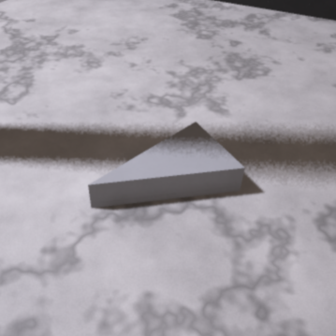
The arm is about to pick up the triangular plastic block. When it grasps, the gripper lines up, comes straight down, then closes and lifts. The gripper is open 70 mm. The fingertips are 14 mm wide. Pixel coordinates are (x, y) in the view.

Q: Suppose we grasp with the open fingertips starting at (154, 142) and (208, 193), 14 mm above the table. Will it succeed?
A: Yes
